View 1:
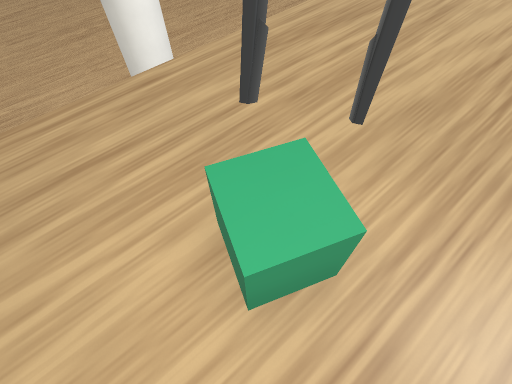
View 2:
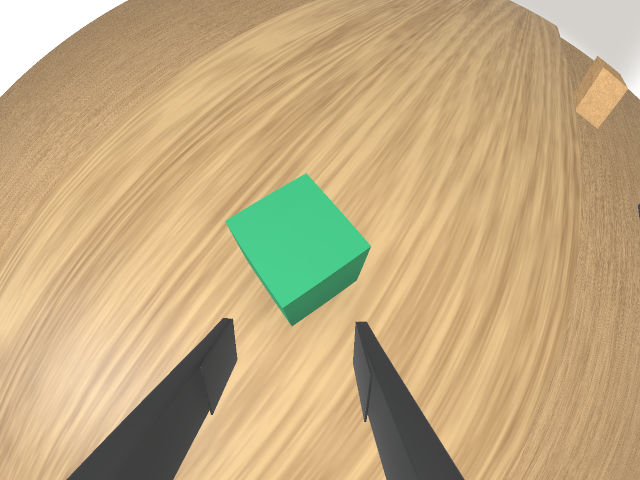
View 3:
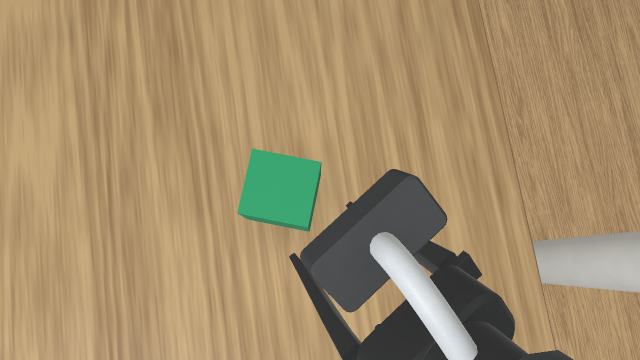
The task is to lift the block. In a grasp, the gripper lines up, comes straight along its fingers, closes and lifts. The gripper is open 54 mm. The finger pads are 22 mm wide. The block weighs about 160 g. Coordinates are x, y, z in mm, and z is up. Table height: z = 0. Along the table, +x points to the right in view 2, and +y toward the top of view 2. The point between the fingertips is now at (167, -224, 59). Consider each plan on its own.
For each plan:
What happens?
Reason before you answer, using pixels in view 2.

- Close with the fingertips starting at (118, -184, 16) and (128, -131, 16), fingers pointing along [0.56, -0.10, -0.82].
Open fingertips: (224, 283) and (247, 212)
Their height above the table: 16 mm
Way in: clear.
The fingers overlap it by 7 mm from their tips.
They meet a corner or a slope.
That's too steep for friction to hold.
Answer: It slips out as the fingers close.

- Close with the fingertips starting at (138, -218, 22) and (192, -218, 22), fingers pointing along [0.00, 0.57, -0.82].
Open fingertips: (248, 336) and (341, 339)
Their height above the table: 22 mm
Way in: clear.
Between the pads: nothing. They close 3 mm to the side of it.
Answer: The fingers miss it, and close on air.
